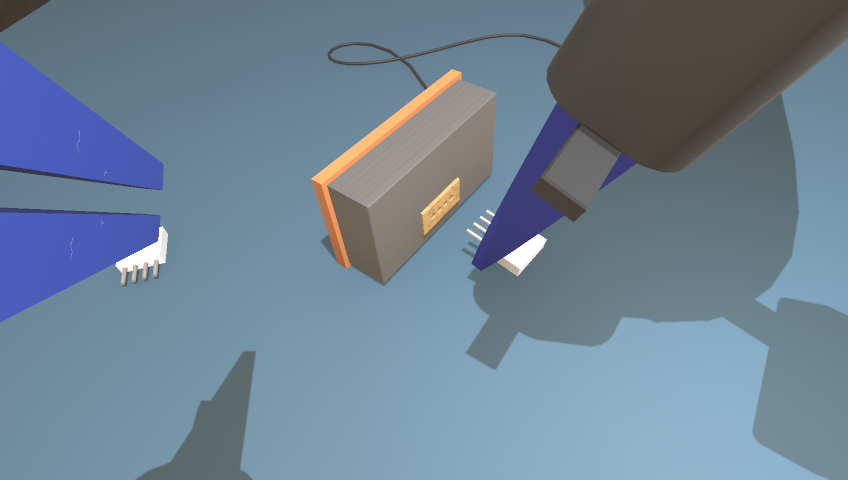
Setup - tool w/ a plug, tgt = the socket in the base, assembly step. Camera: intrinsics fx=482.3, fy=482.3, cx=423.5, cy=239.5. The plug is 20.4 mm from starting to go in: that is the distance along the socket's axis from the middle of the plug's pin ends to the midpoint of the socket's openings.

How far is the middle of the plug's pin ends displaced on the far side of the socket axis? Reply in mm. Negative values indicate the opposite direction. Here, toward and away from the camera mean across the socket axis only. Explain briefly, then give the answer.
Tip at (477, 220), socket at (442, 206)
Gap along the axis ≈ 20.4 mm
Pushed straight in, it lands at (442, 203)
Its miss has a component of 1.6 px nearer to the camera
Scale that way ≈ 0.89 px/mm
Offset = 1.6 / 0.89 = 1.8 mm
Answer: -1.8

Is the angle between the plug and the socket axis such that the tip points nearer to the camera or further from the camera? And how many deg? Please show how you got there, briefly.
If it were straight, the plug would be seen about 69° from end-on
It's seen about 73° from end-on
Its tail end leans 73 - 69 = 4° further from the camera, so its tip points nearer to the camera
Answer: 4° nearer

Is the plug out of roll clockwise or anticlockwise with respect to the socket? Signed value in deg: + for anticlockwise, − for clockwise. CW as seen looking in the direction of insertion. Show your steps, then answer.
Across its tip, its midline runs from (466, 231) to (488, 210)
Matched to the socket, that would run from (466, 231) to (487, 210)
So it's rolled about 1° anticlockwise
Answer: 1

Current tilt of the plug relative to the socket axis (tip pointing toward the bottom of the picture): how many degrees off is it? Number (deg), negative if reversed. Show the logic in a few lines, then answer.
Tip at (477, 220)
30 mm back along its center line: (530, 256)
If it were straight, that would be at (534, 248)
The difference has a component of 8.9 px toward the bottom of the picture
At about 2.25 px/mm, that's 8.9 / 2.25 = 4.0 mm
Its tail end leans asin(4.0 / 30) = 8° that way, so its tip points toward the top of the picture
Answer: -8
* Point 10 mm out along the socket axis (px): (459, 215)
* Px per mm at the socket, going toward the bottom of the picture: 2.0
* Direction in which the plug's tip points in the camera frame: [-0.76, -0.55, 0.35]
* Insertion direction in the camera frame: [-0.79, -0.43, 0.44]
